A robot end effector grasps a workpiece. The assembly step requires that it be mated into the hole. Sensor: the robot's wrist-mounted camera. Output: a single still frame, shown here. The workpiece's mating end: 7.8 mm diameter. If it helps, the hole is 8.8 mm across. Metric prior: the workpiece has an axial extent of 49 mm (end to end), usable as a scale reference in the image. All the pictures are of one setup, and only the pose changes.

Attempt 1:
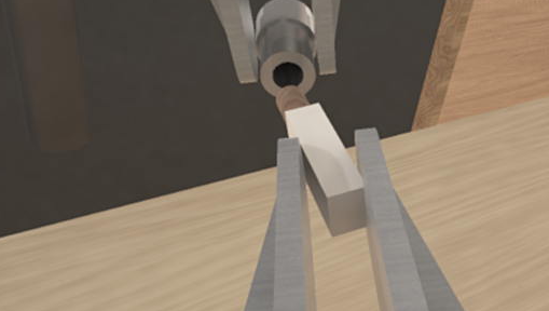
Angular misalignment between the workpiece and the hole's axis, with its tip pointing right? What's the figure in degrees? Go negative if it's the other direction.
-14
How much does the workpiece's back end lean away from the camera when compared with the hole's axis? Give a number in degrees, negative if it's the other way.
-1
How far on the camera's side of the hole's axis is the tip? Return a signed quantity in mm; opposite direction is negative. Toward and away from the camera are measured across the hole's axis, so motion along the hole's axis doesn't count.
-3.4
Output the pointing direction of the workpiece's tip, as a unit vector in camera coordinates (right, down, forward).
[-0.33, -0.60, 0.73]

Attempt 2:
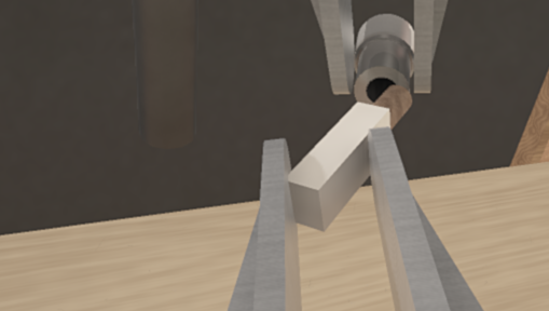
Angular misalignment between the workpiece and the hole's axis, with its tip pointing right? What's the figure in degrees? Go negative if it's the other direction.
23
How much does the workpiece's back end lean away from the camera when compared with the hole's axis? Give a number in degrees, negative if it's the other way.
3
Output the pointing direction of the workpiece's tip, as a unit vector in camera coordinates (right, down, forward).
[0.48, -0.57, 0.67]

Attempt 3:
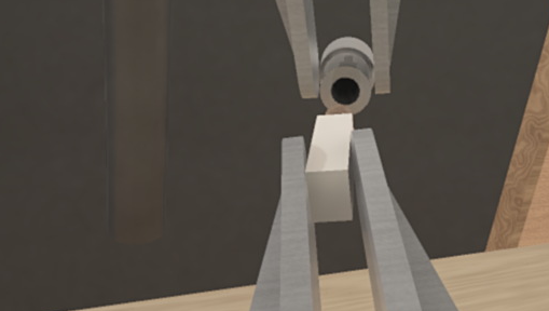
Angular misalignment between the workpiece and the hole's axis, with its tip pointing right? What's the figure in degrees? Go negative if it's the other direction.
0
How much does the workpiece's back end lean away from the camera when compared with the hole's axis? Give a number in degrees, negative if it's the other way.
0
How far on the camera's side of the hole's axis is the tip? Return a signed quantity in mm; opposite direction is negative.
-3.5
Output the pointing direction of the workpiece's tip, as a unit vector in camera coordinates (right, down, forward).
[0.04, -0.43, 0.90]
